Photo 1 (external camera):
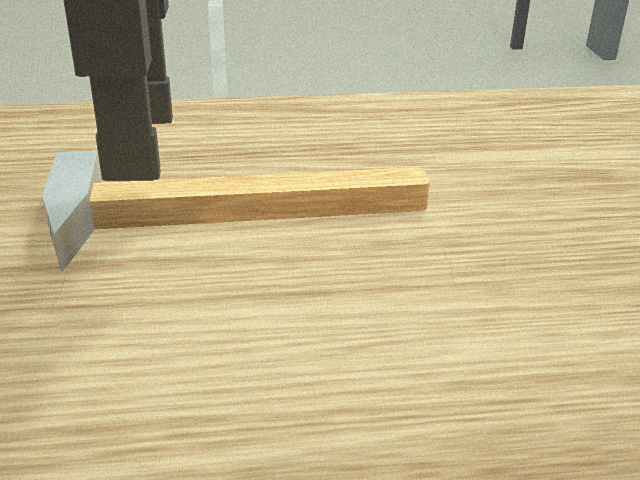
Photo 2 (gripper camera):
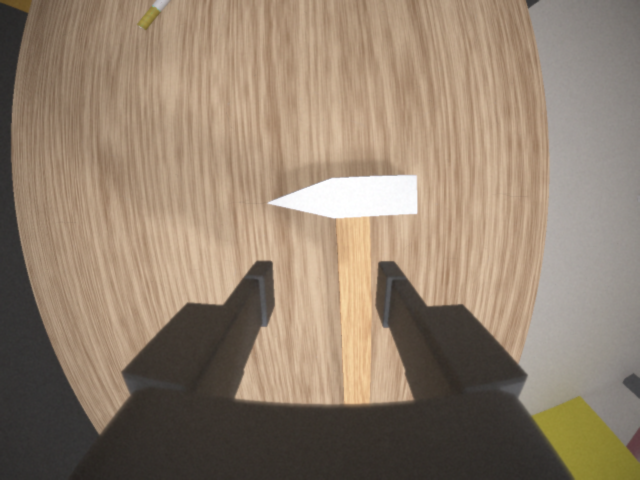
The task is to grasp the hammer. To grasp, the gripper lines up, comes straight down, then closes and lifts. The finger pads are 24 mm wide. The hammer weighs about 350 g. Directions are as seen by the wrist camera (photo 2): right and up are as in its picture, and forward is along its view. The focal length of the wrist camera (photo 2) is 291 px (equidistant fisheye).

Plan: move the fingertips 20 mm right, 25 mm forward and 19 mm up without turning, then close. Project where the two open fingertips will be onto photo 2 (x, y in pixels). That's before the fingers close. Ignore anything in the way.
(313, 247) and (400, 247)

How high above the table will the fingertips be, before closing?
24 mm

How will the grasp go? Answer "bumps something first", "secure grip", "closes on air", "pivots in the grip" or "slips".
closes on air

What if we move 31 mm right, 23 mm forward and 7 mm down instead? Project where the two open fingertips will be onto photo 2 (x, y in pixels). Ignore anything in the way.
(330, 289) and (416, 288)

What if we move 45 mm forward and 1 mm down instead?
(284, 275) and (364, 275)

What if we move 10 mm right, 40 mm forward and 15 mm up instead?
(298, 252) and (380, 253)
